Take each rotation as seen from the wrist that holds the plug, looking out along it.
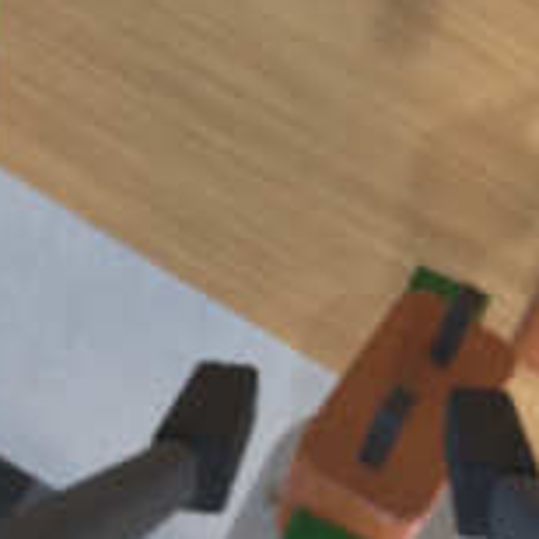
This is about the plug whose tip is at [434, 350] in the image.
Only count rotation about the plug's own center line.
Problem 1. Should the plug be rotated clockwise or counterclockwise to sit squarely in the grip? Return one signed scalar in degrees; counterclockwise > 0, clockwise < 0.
-8

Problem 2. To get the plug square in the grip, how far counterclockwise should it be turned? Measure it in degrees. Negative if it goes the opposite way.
-8
